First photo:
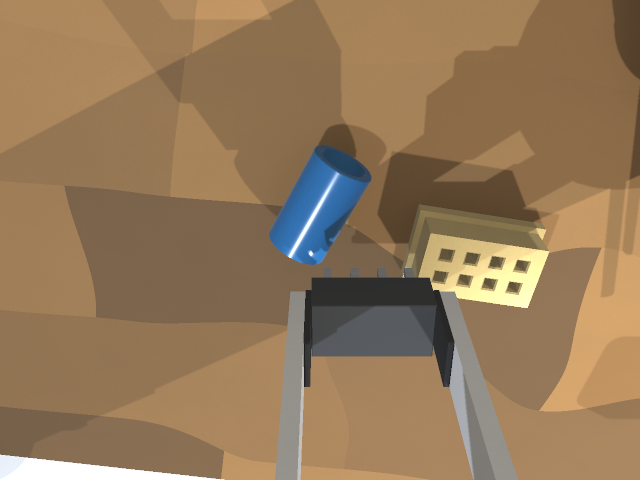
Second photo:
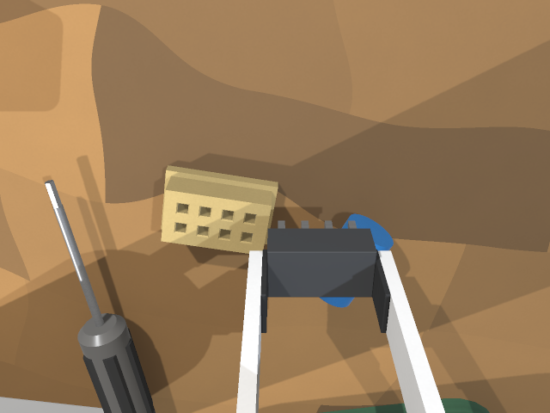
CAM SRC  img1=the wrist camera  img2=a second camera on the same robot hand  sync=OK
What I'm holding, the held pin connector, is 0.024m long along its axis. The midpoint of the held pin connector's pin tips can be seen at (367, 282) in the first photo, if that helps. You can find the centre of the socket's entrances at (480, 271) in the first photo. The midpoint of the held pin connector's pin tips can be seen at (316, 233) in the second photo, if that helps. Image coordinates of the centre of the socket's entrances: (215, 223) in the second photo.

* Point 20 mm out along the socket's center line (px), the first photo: (496, 309)
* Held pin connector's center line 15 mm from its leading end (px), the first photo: (370, 311)
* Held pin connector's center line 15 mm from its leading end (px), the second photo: (318, 258)
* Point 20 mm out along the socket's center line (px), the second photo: (209, 255)
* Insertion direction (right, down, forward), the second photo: [0.00, -0.46, 0.89]
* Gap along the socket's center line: 7 mm
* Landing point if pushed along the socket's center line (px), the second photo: (314, 224)
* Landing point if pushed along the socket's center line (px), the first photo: (365, 271)
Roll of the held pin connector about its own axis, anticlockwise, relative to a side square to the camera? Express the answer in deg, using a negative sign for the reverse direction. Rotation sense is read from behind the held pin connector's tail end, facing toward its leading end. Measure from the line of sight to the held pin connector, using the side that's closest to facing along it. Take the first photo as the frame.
-7
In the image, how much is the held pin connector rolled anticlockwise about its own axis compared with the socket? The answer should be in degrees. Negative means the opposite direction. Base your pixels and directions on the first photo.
+10
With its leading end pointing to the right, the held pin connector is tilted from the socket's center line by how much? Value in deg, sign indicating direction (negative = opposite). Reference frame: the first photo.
0
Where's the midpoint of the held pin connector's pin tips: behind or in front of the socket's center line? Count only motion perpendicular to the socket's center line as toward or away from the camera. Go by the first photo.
In front
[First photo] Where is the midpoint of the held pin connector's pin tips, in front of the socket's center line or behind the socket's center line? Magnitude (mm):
11 mm in front
